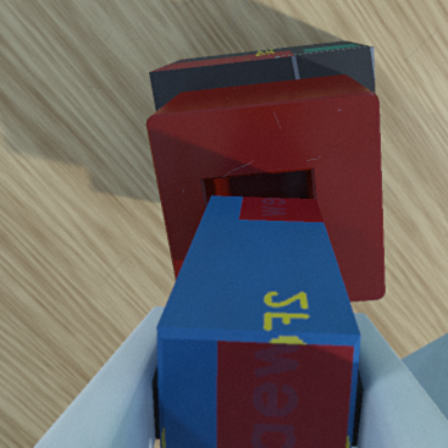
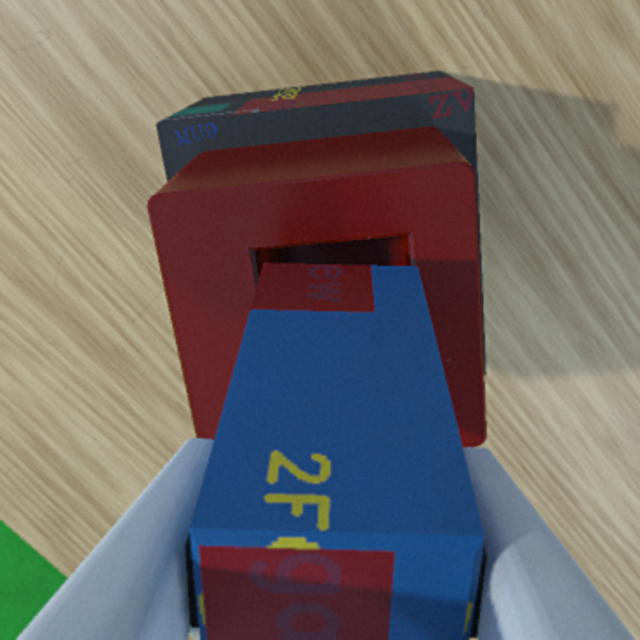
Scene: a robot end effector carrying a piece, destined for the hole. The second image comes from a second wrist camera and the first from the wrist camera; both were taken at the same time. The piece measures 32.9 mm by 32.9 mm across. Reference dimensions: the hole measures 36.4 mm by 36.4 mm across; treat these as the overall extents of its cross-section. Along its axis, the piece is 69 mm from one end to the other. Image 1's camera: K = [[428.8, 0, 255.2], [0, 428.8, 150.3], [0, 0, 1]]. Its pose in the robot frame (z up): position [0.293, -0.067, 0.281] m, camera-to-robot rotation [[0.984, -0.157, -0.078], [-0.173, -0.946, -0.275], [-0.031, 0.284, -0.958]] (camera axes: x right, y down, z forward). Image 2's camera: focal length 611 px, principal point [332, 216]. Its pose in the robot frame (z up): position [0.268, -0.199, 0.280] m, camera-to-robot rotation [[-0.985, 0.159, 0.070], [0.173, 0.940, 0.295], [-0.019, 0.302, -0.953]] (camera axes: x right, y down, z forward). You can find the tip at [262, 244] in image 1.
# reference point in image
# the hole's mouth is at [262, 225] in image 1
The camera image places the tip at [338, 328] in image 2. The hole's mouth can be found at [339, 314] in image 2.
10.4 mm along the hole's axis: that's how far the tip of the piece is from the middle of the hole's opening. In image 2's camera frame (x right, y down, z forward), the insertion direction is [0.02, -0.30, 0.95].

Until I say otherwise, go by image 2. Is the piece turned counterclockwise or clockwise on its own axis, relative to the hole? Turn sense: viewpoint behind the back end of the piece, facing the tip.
clockwise
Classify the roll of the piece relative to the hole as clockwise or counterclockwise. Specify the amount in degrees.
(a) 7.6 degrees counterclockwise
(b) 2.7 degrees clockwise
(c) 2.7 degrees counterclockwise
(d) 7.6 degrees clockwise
d
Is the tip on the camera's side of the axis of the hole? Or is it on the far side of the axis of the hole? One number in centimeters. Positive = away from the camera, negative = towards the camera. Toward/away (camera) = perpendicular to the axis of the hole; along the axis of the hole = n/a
-0.2
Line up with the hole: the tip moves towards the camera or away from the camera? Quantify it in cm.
0.2 cm away
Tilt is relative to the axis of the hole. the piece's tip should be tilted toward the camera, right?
no
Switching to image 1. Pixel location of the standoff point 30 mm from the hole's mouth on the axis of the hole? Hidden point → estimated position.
[261, 273]
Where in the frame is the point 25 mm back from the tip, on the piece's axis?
[260, 284]
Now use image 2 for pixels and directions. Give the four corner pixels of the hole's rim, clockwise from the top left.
[253, 251], [408, 236], [419, 373], [275, 386]
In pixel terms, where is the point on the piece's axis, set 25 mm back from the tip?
[337, 400]
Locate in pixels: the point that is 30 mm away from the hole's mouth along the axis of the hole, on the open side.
[337, 384]
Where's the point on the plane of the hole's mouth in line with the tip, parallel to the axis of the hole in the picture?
[339, 307]
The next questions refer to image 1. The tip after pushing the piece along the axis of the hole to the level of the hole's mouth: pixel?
[262, 229]
